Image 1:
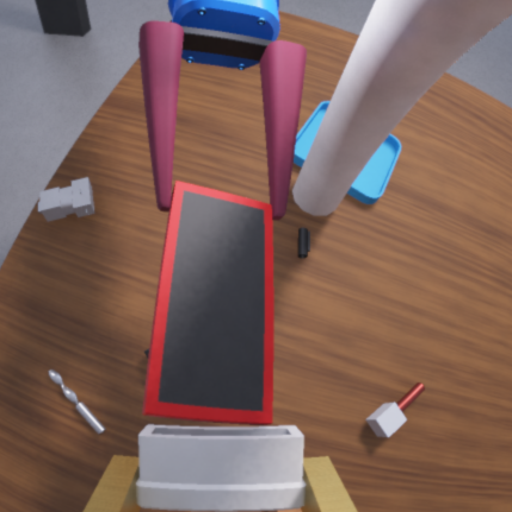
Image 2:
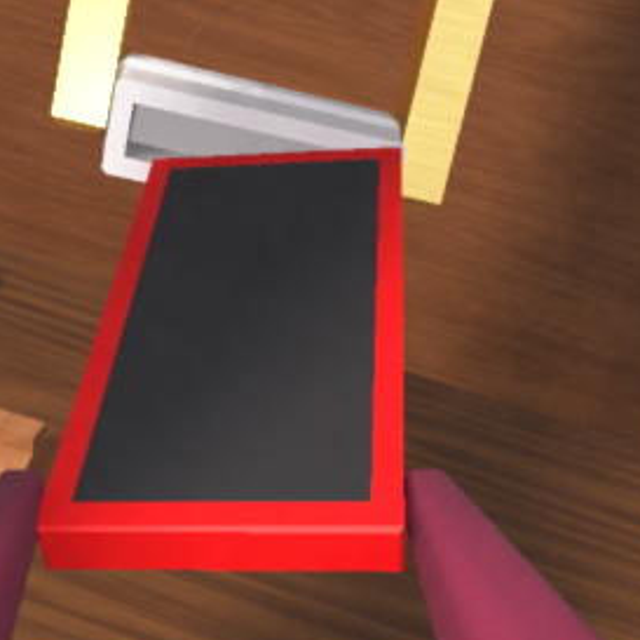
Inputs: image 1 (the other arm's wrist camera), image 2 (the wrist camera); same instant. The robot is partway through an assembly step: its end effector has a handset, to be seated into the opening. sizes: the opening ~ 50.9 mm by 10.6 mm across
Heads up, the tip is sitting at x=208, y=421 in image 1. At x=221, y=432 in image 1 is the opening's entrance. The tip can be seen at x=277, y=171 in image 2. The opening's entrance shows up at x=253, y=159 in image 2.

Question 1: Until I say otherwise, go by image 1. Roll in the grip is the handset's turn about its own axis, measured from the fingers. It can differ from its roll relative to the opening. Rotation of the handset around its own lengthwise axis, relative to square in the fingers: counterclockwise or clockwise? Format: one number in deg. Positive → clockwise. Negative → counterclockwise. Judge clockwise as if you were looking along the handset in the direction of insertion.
-6
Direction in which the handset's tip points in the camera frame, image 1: [-0.05, 0.88, -0.47]
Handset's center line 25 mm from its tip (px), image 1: x=212, y=358
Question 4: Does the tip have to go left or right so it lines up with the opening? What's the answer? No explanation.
Right
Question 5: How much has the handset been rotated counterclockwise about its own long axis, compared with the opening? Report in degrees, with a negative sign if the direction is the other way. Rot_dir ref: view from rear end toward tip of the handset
18
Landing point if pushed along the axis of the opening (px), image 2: x=276, y=166
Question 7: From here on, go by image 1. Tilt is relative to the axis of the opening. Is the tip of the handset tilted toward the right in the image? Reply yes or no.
no
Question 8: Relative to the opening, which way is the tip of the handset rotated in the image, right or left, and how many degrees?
Left, 3 degrees
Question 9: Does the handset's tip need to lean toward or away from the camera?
It needs to lean away from the camera.
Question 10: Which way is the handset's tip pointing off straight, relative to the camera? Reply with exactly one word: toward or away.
toward
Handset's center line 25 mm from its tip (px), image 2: x=266, y=237
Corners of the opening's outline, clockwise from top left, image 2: x=133, y=102, x=383, y=160, x=369, y=213, x=123, y=157
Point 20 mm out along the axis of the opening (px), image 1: x=221, y=380
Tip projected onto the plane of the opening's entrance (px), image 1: x=208, y=432
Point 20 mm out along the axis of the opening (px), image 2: x=256, y=181
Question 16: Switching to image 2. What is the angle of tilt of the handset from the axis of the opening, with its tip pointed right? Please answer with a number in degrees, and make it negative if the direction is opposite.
6
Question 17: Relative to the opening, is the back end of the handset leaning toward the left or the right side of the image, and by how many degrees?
Toward the left side, 6 degrees
